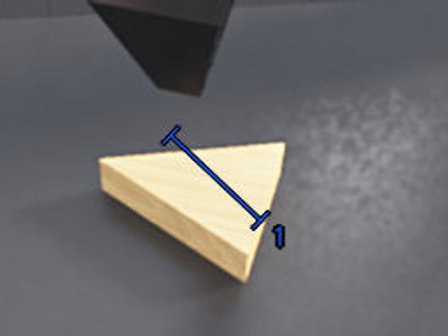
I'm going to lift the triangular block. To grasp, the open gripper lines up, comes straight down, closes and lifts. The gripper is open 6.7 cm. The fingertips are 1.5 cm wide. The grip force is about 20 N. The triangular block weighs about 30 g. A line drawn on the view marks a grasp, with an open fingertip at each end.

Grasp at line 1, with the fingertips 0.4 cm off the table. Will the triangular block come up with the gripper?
No.
